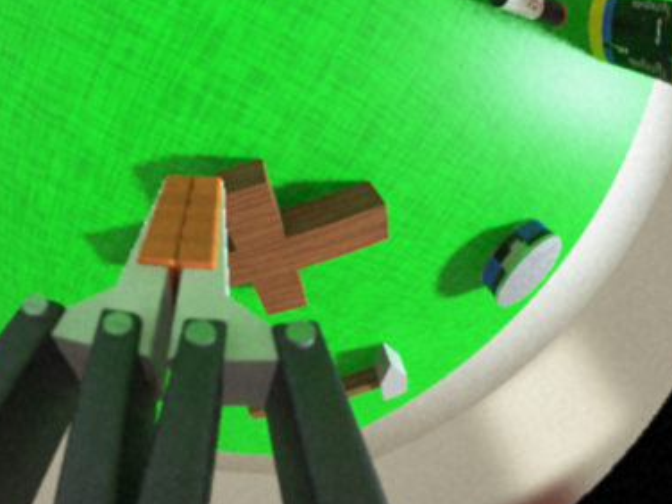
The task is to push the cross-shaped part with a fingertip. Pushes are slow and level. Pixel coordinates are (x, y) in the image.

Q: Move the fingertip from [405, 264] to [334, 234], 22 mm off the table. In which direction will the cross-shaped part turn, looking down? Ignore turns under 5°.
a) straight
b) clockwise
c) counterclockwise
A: c
